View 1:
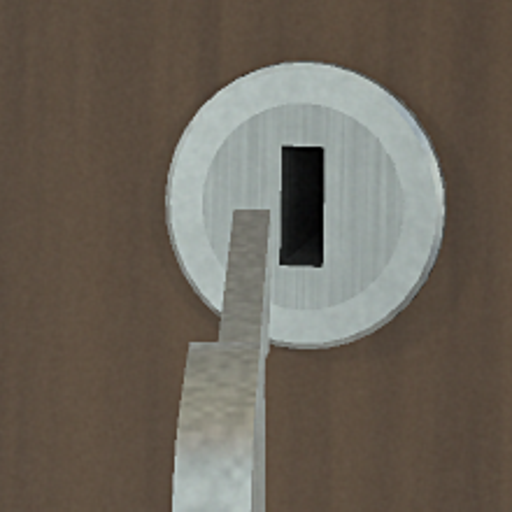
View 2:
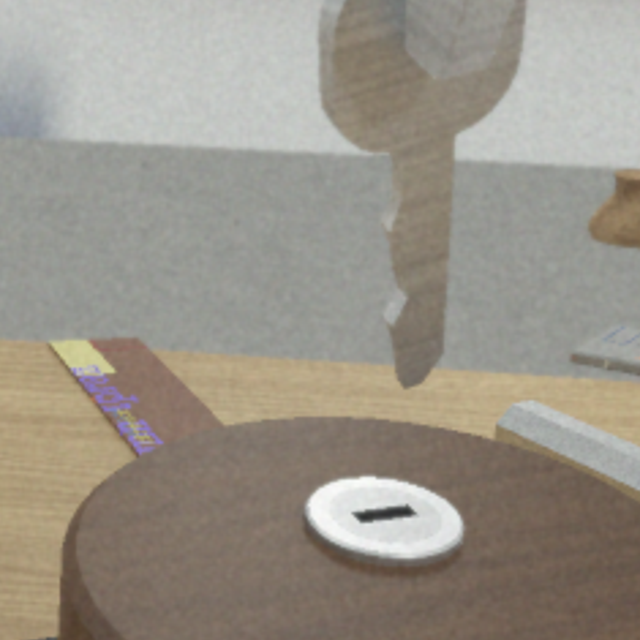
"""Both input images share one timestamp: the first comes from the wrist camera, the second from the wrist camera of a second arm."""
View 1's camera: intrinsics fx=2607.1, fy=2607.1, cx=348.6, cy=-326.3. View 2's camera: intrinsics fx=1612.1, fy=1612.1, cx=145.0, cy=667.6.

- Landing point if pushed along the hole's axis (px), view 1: (305, 206)
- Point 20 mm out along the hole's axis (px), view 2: (414, 344)
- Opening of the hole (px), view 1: (302, 206)
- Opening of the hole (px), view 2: (385, 514)
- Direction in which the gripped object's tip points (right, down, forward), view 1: [0.00, -0.17, 0.99]
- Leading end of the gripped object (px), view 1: (254, 246)

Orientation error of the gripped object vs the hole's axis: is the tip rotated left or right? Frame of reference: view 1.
Left

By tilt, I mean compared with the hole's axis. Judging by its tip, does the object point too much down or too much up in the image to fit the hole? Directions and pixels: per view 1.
up

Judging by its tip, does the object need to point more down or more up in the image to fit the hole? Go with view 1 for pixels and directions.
down
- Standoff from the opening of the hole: 16.0 mm
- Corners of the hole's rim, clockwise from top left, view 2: (349, 512), (408, 504), (420, 516), (361, 524)
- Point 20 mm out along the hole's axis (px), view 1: (235, 256)
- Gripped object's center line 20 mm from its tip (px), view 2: (415, 214)

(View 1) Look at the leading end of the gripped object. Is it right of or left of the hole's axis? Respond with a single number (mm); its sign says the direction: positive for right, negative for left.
0.2
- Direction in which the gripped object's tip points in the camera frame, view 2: [0.09, 0.67, 0.74]
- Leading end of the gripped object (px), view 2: (408, 381)
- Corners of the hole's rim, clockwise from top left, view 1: (282, 145), (325, 147), (322, 267), (279, 265)
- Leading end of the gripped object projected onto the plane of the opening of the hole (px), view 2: (385, 515)

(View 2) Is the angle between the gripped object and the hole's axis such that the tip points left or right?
Right
